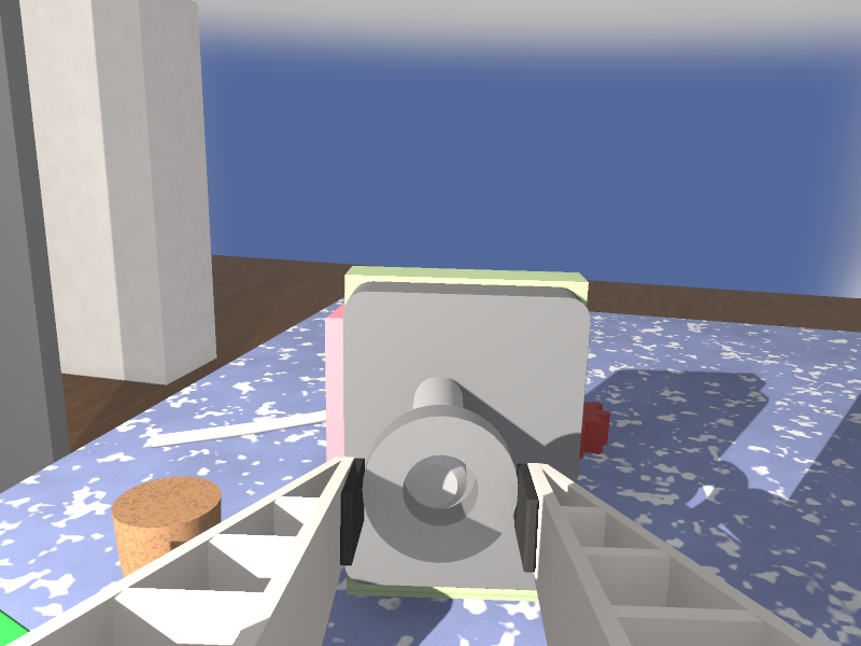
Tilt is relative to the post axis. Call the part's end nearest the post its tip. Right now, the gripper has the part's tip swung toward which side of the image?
Left
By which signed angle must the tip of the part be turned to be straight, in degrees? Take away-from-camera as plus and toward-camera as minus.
-4°
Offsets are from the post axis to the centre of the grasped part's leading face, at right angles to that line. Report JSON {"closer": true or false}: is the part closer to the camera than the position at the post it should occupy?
{"closer": true}
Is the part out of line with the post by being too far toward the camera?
Yes
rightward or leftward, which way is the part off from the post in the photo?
rightward
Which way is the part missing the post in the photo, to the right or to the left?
It's missing it to the right.
